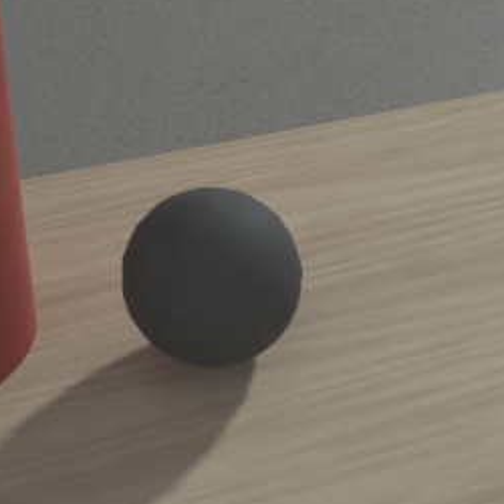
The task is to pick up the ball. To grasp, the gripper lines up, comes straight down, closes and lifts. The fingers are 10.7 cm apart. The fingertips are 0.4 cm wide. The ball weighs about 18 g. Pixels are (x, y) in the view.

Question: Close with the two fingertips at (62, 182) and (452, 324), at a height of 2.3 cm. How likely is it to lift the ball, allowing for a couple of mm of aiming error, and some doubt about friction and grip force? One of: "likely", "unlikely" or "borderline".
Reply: borderline
